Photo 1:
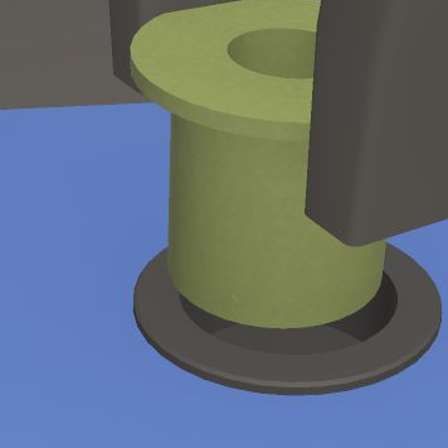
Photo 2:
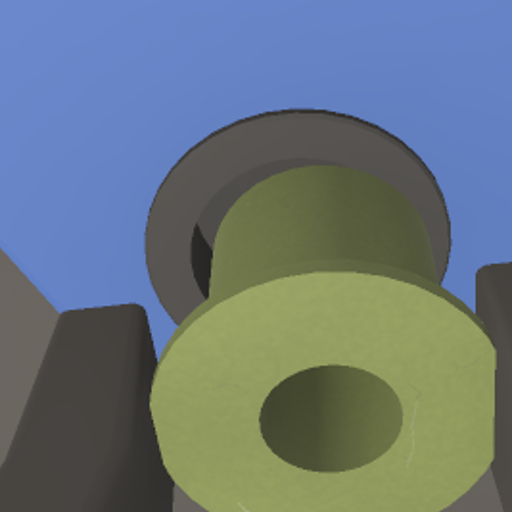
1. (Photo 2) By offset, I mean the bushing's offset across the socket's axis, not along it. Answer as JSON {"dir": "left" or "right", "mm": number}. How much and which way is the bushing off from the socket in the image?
{"dir": "right", "mm": 2.5}

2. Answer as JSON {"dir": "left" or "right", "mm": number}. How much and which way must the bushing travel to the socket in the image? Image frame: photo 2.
{"dir": "left", "mm": 2.5}

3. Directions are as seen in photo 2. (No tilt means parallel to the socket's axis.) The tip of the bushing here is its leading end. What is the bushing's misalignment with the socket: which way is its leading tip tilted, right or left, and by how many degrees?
Right, 2.4 degrees
